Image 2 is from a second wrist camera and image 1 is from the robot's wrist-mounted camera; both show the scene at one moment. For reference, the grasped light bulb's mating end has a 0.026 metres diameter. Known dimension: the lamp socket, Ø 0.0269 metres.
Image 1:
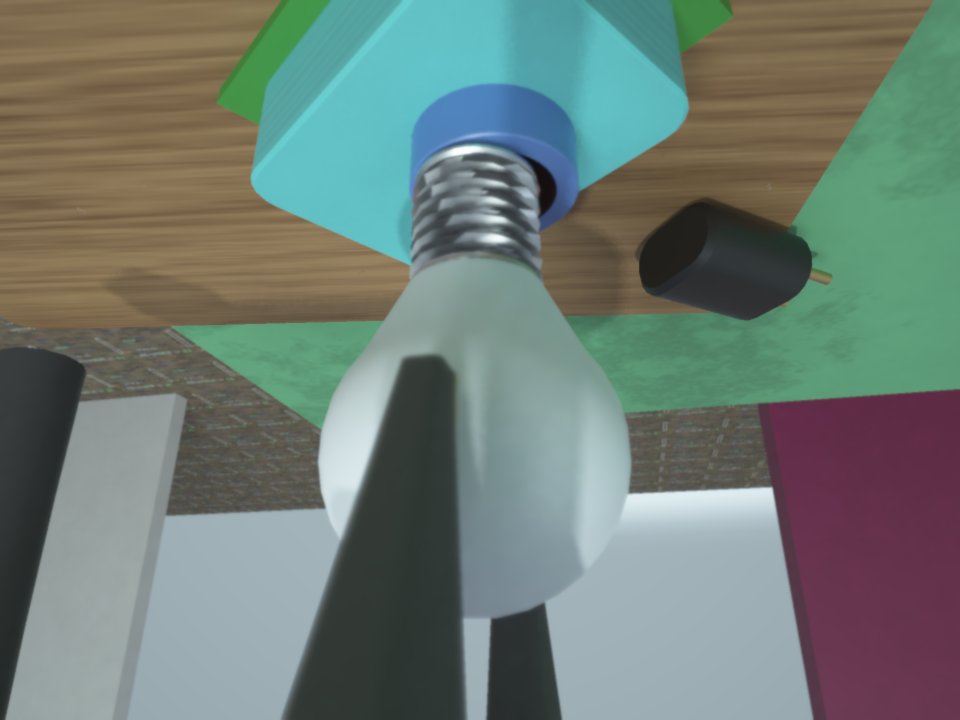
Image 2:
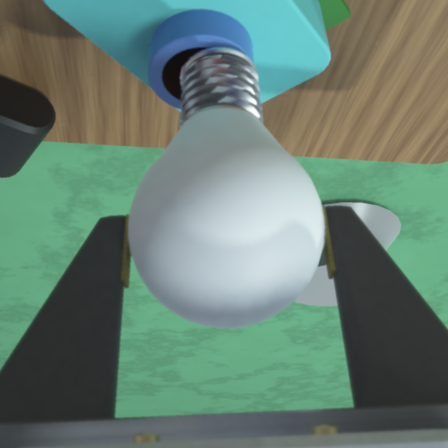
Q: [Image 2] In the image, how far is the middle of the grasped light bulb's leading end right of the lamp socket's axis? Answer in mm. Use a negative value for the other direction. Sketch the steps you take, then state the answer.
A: Leading end at (219, 75), lamp socket at (201, 77)
Gap along the axis ≈ 1.5 mm
Pushed straight in, it lands at (219, 71)
Its miss has a component of 17.6 px right
Scale that way ≈ 3.0 px/mm
Offset = 17.6 / 3.0 = 5.9 mm
Final answer: +5.9
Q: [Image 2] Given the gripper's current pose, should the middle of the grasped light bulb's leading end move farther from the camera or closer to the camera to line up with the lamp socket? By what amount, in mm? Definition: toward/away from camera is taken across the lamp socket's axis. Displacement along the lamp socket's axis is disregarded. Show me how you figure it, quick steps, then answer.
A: Image 2: leading end at (219, 75), lamp socket at (201, 77)
Image 1: leading end at (476, 184), lamp socket at (493, 194)
Let g be the gap along the axis, d the offset away from image 2's camera, and s the offset to the right in image 2
s ≈ 5.9 mm
In image 2 it looks -0.9 mm out along the axis: 0.71 g + 0.71 d - 0.02 s = -0.9
In image 1 it looks -3.6 mm across the axis (right is positive): 0.98 d - 0.18 s = -3.6
Solving: g = 1.5 mm, d = -2.6 mm
Final answer: 2.6 mm farther
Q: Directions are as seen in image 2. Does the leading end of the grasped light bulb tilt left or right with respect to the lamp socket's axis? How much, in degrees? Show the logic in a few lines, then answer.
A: Leading end at (219, 75)
50 mm back along its center line: (225, 204)
If it were straight, that would be at (225, 204)
The difference has a component of 0.0 px left
At about 3.63 px/mm, that's 0.0 / 3.63 = 0.0 mm
Its rear end leans asin(0.0 / 50) = 0° that way
Final answer: 0°
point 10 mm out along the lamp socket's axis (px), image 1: (494, 233)
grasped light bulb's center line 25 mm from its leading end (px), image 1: (475, 290)
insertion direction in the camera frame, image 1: [0.00, -0.92, 0.40]
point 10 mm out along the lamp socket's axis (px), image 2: (202, 100)
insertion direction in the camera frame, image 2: [-0.04, -0.83, 0.56]
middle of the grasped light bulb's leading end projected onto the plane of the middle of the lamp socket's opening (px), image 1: (476, 178)
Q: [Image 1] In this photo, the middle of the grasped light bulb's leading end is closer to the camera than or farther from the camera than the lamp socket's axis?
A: closer
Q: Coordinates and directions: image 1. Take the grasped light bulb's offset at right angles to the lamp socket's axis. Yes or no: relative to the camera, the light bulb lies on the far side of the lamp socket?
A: No
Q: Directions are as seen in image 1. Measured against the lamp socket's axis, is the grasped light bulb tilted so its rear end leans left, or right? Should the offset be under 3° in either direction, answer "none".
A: none
